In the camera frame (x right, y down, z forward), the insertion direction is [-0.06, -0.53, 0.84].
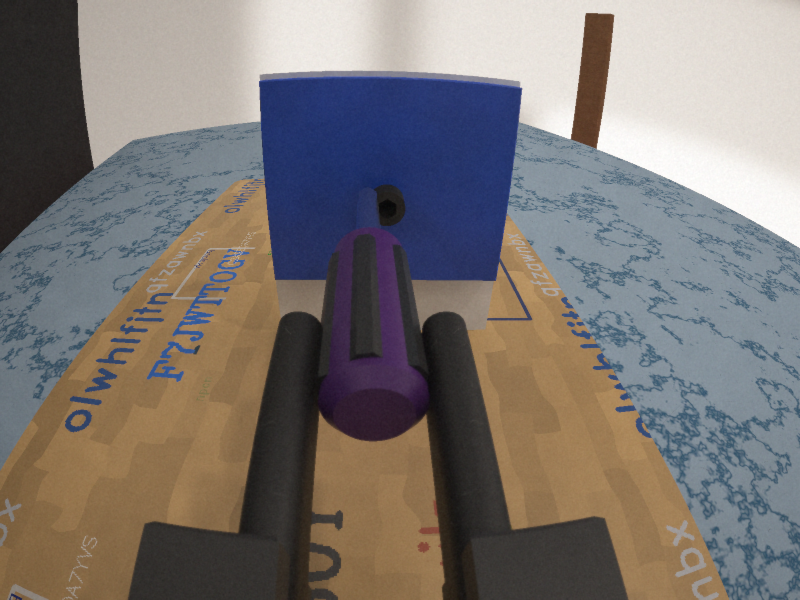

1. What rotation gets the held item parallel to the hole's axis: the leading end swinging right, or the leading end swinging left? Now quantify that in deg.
1° right
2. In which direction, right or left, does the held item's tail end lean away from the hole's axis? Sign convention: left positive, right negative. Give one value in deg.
-1
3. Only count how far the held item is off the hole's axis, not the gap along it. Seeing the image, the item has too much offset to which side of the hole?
The left
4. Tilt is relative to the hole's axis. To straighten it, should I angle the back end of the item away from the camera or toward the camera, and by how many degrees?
Toward the camera, 2 degrees
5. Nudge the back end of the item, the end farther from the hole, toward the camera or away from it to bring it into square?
Toward the camera
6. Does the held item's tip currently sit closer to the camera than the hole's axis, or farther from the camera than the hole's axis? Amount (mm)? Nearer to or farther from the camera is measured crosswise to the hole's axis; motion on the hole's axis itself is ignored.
6.5 mm closer
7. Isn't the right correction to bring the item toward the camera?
No
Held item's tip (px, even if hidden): [367, 195]
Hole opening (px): [387, 209]
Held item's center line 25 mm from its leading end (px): [368, 218]
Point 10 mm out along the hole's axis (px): [387, 217]
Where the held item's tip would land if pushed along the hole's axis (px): [367, 195]
